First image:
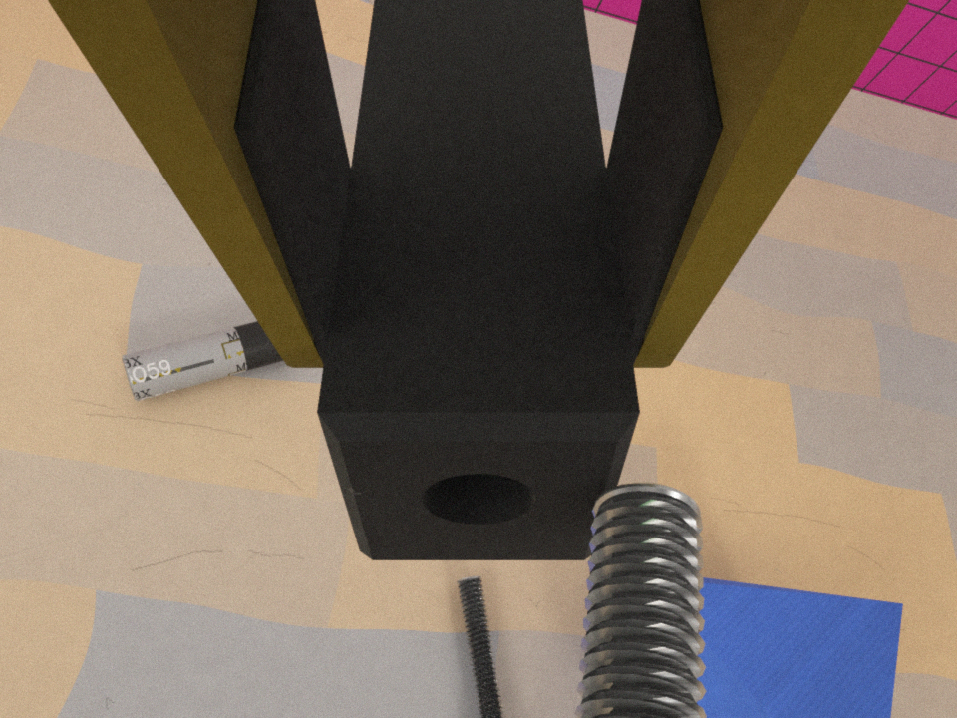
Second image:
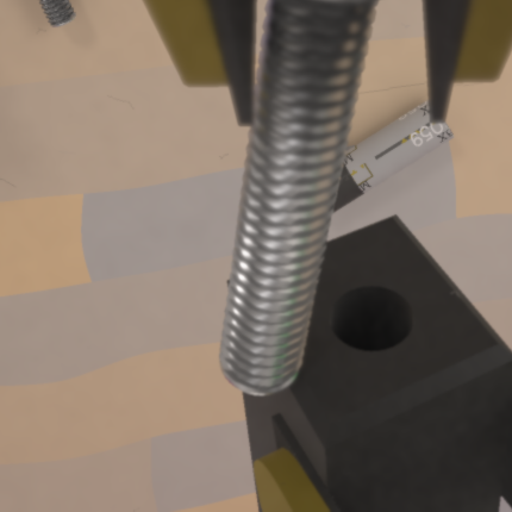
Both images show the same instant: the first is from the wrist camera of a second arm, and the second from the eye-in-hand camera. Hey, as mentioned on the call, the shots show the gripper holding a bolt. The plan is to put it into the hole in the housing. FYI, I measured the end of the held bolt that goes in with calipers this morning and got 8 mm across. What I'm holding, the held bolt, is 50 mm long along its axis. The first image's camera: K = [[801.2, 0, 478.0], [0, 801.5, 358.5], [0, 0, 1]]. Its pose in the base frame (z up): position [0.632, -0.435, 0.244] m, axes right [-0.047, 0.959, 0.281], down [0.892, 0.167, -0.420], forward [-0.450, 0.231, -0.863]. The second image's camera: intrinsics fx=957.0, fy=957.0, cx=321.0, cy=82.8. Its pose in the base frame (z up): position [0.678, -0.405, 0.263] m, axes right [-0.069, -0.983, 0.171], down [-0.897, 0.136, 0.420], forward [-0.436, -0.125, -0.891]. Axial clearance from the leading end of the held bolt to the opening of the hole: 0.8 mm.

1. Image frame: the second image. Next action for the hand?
Swing the bolt's back end 11 degrees left, pivoting on its tip. Move the bolt 11.2 mm right and 5.2 mm away from the camera. Then guide it straight in.
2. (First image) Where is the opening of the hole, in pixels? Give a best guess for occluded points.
(478, 500)
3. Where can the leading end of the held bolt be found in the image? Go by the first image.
(646, 509)
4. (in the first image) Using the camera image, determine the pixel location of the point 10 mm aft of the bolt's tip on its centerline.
(642, 641)
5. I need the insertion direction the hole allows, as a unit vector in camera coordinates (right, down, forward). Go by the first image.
[0.00, -0.81, 0.59]
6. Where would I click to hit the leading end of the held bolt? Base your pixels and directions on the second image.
(259, 362)
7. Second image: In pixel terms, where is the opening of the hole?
(371, 317)
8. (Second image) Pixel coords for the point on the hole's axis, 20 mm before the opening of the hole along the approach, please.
(369, 164)
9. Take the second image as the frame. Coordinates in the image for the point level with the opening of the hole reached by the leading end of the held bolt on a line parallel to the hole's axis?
(259, 368)
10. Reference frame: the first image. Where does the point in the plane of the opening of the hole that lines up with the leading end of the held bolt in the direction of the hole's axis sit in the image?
(645, 498)
